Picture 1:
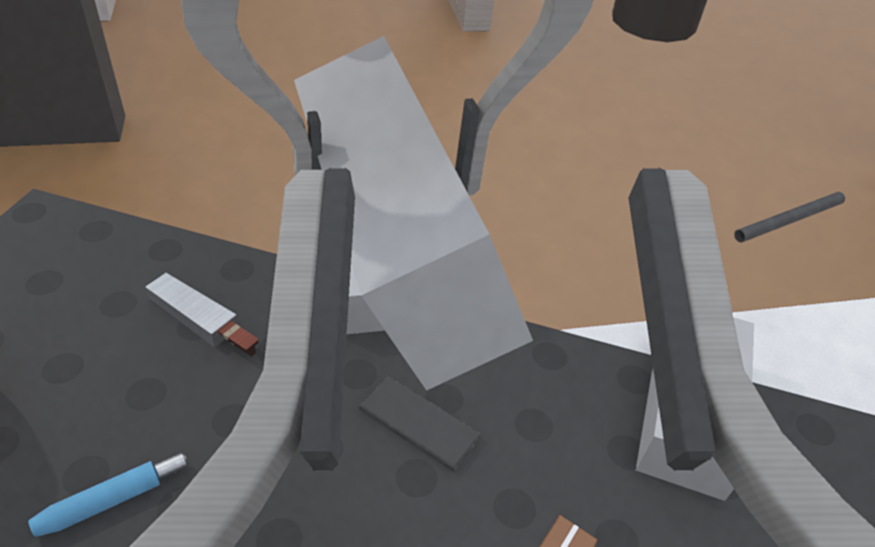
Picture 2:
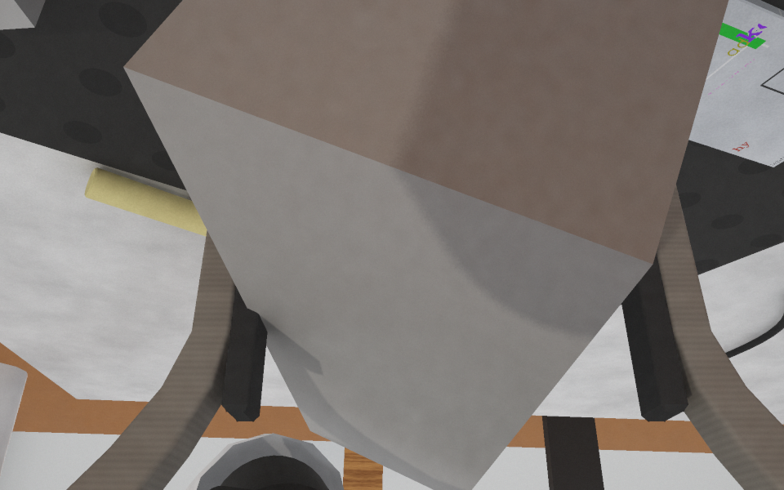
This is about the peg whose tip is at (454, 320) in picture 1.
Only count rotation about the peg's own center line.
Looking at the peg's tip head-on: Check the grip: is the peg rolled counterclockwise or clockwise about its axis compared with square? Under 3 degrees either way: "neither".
counterclockwise

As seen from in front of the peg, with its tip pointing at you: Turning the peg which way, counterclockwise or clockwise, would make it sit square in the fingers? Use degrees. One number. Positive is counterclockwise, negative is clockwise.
-24

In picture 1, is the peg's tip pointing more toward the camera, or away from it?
toward

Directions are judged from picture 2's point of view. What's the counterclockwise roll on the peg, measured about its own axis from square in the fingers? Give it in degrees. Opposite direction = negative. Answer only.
-24
